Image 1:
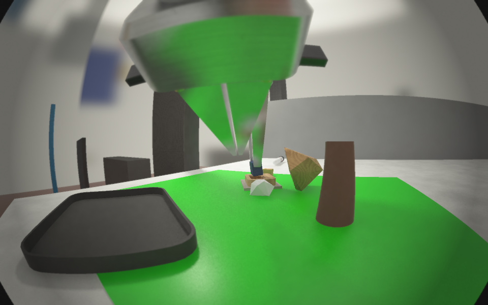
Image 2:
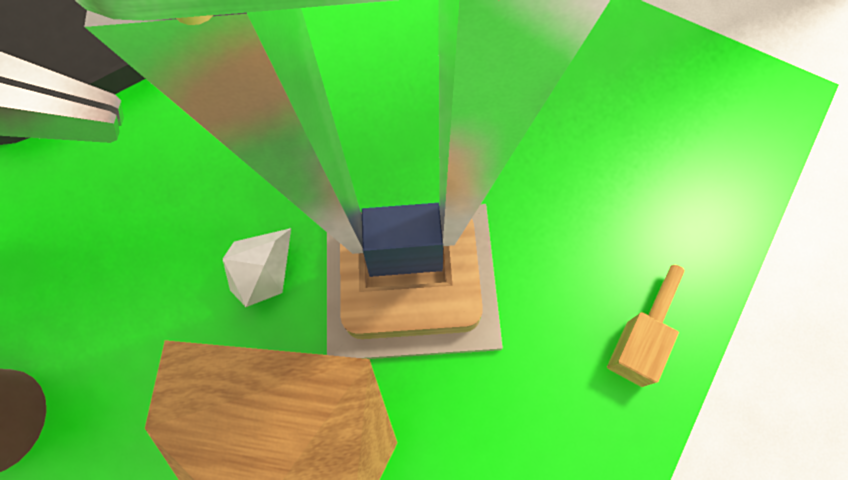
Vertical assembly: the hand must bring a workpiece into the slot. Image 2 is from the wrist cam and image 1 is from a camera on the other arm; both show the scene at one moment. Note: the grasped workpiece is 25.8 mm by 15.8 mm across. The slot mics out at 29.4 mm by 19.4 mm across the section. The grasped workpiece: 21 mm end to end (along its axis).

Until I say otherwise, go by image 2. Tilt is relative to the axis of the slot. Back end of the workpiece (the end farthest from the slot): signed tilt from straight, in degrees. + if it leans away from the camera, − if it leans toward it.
6°
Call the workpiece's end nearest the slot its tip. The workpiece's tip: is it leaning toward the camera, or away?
toward
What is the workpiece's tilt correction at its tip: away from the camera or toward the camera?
The tip needs 6° away from the camera.
